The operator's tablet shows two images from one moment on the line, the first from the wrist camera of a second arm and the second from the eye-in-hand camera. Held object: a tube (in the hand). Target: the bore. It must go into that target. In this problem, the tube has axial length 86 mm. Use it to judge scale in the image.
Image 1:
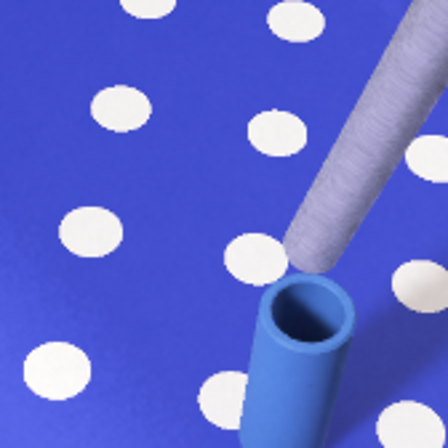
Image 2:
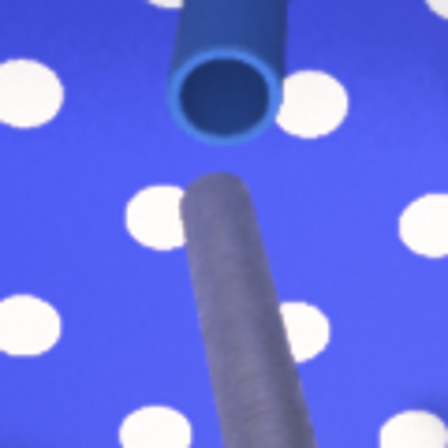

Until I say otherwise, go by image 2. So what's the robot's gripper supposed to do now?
Tilt the tube's rear end 12° to the left and 2° further from the camera, pivoting on its tip. Move the tube 1.9 mm nearer to the camera. Then guide it straight in.

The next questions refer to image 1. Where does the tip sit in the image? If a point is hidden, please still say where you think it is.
x=311, y=247

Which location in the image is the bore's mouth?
x=308, y=310

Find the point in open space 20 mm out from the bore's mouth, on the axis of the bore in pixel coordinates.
x=329, y=213

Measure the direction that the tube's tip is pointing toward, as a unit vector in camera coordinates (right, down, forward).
[-0.17, 0.46, 0.87]

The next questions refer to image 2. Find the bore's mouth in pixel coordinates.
x=224, y=97

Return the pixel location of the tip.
x=214, y=203

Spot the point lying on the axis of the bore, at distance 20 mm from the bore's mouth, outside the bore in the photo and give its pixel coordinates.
x=210, y=219

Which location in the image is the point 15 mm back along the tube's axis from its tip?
x=238, y=306

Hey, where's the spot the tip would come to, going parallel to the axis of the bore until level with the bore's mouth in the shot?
x=224, y=113

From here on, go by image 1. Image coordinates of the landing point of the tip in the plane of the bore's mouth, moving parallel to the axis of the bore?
x=296, y=318

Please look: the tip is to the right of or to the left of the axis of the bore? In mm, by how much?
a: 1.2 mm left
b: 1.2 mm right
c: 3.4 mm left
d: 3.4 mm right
a

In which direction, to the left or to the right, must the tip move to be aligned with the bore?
right

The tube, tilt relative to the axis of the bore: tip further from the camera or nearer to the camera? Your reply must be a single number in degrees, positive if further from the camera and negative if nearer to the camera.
7

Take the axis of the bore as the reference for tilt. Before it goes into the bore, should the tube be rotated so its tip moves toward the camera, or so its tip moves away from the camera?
It should be rotated so its tip moves toward the camera.
